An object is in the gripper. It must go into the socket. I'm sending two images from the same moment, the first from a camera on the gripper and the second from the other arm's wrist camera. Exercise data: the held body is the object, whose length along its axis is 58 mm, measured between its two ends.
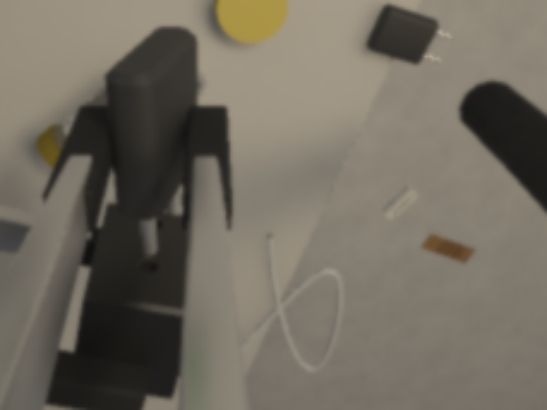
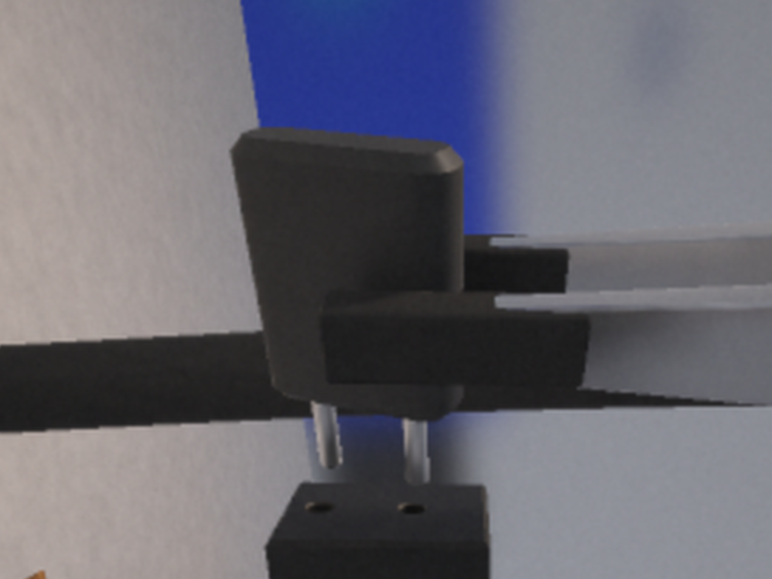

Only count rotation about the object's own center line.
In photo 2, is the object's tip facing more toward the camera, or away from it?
Away
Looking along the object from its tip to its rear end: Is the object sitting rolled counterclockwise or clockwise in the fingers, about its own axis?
Counterclockwise
